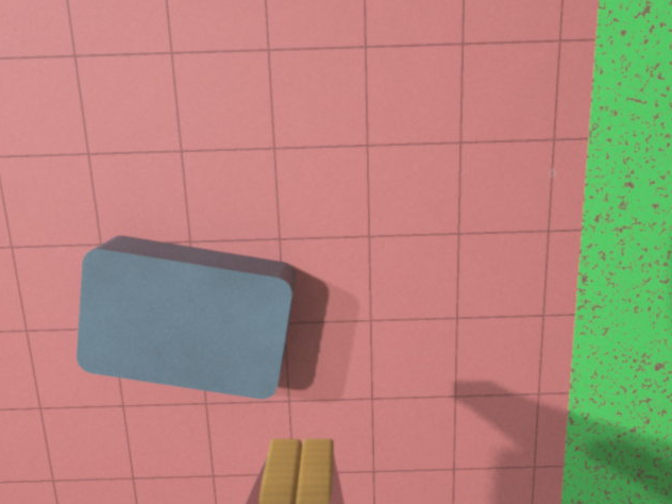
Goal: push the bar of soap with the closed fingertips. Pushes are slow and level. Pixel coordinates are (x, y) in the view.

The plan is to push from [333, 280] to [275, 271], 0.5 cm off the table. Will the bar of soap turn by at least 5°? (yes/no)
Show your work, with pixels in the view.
In the view, it goes mostly left.
The center of mass is at [190, 316]. Projected to the push's height, it's at [194, 310].
The push's line passes above the center of mass.
Pushing left, above the center of mass, turns it counterclockwise.
Answer: yes
